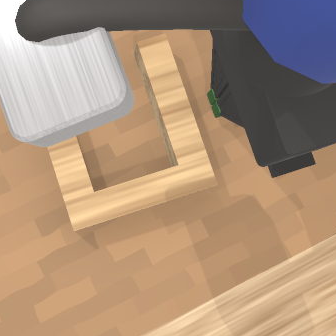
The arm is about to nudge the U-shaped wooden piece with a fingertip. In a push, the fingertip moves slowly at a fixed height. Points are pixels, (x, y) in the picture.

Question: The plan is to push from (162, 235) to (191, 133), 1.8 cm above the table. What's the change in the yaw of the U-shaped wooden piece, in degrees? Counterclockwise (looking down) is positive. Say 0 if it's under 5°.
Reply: 31

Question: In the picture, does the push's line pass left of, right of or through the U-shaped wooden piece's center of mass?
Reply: Right of it

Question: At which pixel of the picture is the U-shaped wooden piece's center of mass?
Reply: (123, 146)
